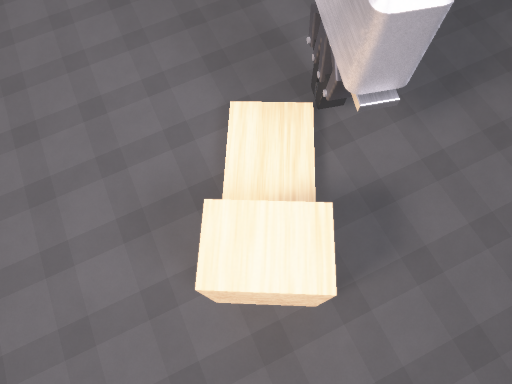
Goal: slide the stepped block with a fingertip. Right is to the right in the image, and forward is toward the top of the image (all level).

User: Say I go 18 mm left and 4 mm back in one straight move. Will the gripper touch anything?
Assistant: Yes.
